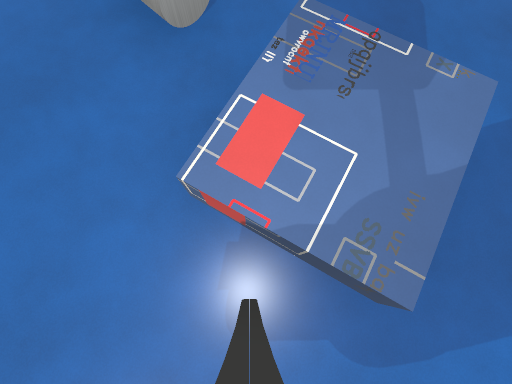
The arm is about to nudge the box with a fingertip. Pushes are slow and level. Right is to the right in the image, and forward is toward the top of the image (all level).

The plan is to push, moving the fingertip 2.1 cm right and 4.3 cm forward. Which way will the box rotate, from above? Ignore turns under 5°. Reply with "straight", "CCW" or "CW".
straight
